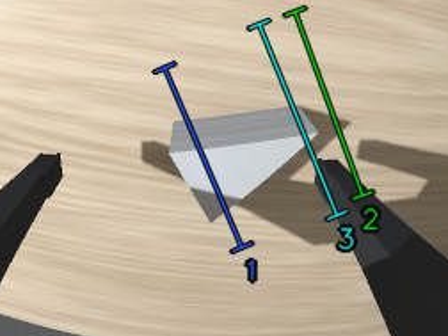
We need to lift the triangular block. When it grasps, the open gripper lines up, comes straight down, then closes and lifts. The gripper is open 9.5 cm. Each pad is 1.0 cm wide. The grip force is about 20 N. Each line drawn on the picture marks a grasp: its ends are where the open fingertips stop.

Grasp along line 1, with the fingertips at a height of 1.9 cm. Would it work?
Yes.
